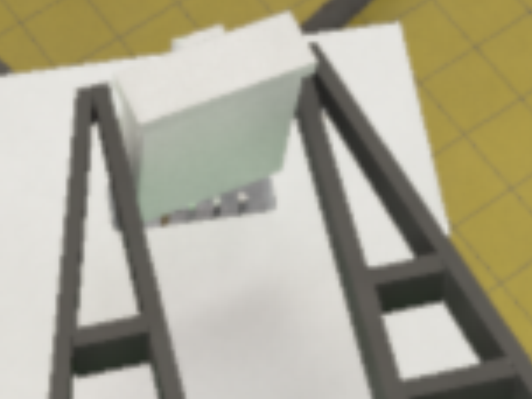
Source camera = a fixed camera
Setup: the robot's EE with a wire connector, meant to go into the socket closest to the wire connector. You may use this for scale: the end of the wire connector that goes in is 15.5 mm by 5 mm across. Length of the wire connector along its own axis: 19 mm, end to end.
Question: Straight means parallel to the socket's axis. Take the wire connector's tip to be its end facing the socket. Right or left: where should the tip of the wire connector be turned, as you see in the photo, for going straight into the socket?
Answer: right

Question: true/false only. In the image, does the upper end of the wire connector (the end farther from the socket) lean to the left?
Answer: false

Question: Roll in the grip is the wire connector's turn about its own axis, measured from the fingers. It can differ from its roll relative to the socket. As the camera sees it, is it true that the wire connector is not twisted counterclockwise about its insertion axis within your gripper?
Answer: No

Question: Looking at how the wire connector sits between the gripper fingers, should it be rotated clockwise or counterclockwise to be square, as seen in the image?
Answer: Clockwise

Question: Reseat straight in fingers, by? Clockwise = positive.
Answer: +12°

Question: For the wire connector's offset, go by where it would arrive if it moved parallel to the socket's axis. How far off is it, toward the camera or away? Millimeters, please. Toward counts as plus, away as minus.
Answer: +3.5 mm

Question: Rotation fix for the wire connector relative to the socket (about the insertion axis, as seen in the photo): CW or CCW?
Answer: CW
